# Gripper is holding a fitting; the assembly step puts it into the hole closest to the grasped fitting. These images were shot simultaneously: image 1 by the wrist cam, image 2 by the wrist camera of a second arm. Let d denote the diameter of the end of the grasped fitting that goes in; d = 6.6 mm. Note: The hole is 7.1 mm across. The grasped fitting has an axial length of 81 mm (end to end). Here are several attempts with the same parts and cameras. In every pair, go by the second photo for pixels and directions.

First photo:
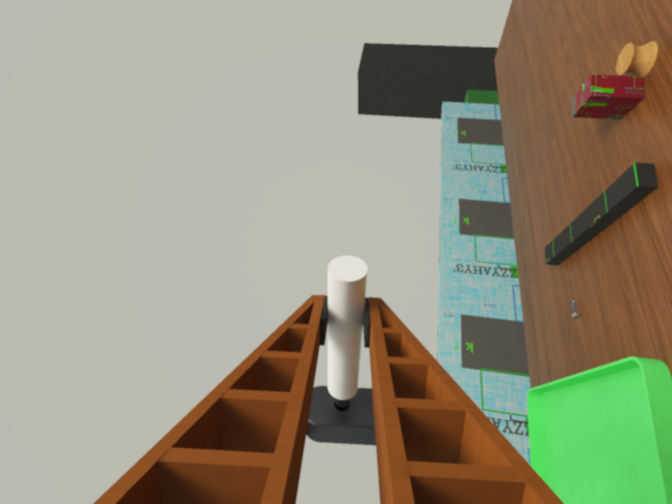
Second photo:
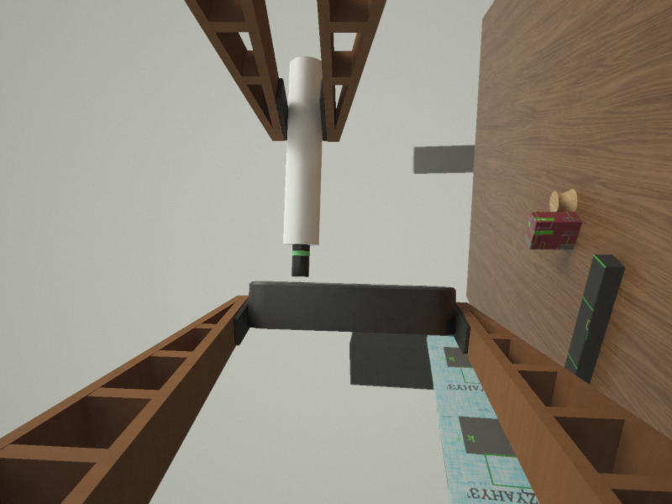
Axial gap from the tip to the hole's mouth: 2.2 mm

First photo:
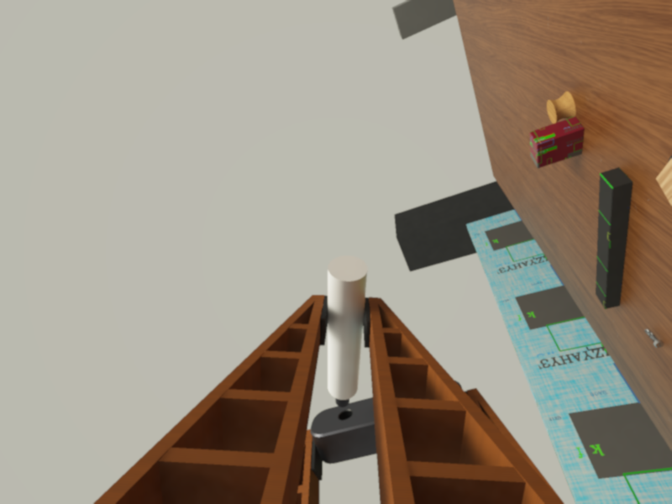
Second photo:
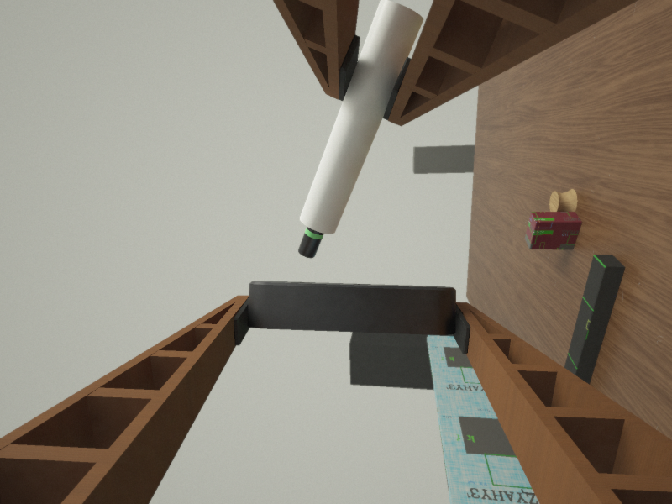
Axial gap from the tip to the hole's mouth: 10.6 mm

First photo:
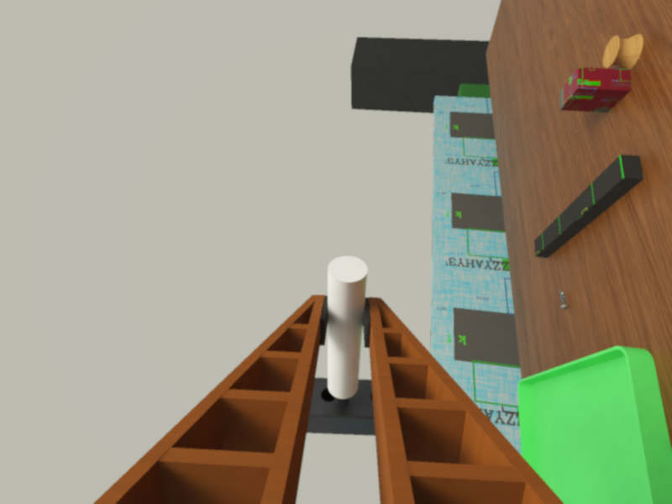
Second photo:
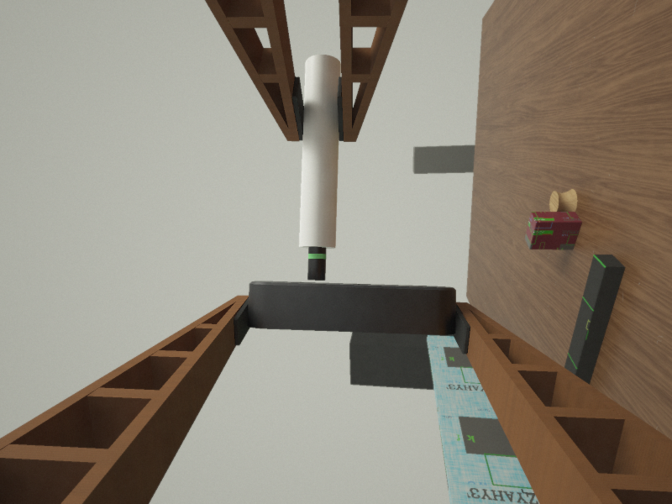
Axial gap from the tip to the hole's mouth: 1.1 mm

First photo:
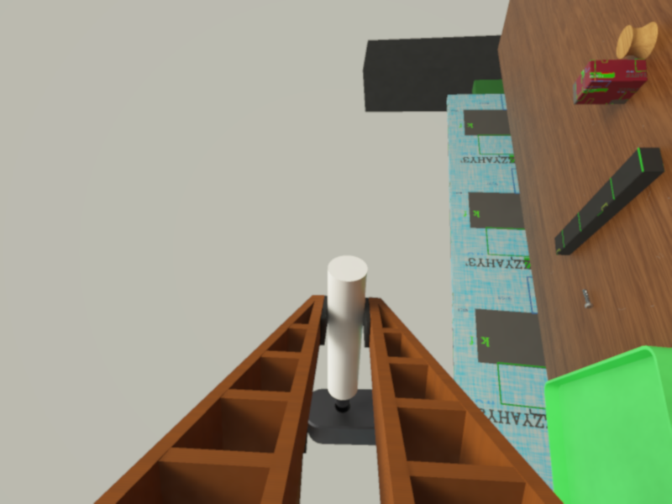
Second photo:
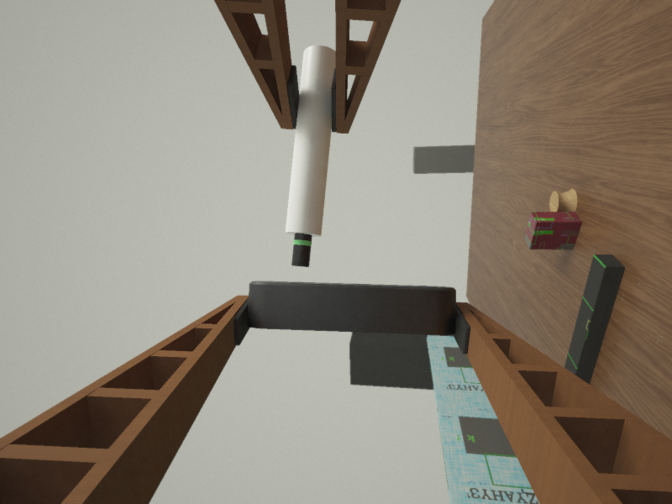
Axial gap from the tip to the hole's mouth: 6.0 mm

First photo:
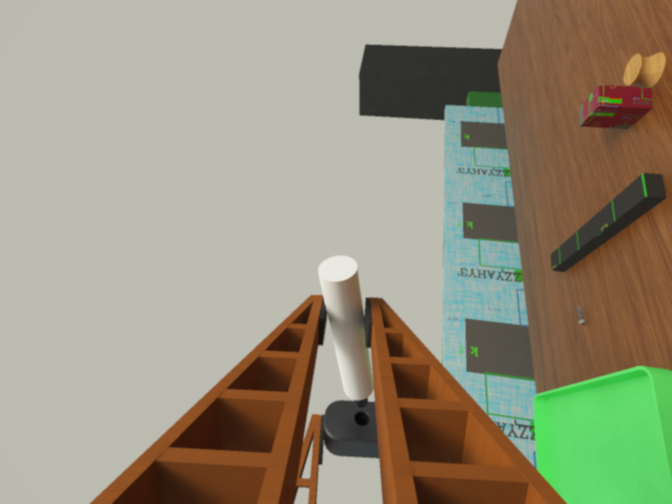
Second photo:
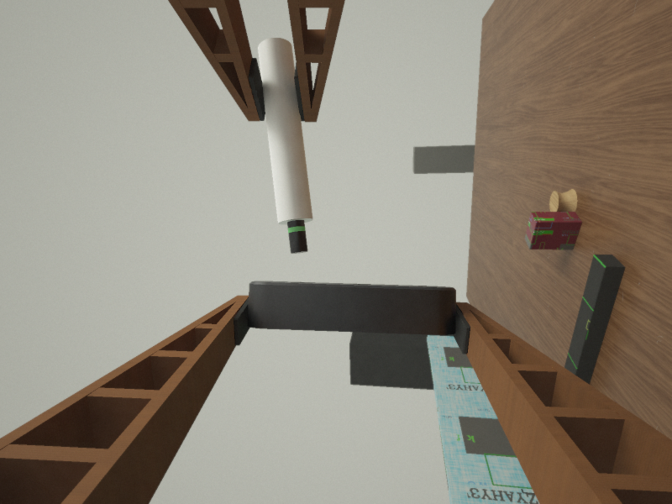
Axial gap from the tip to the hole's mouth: 11.3 mm

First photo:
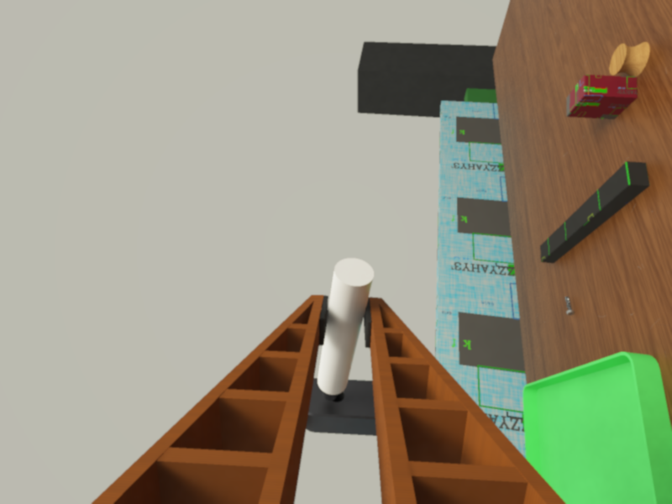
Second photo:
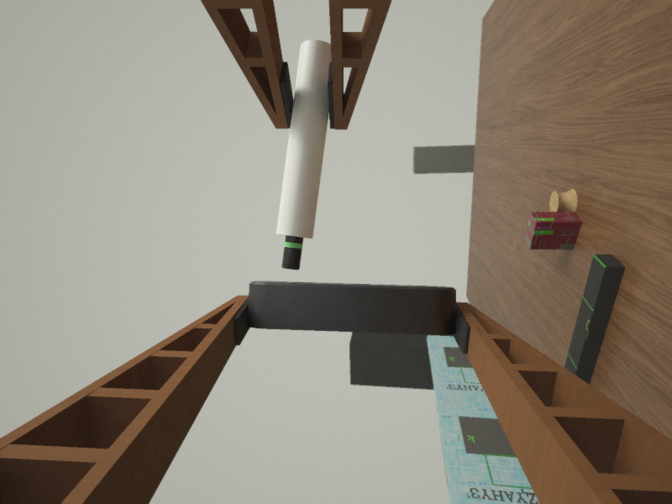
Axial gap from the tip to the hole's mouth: 5.0 mm
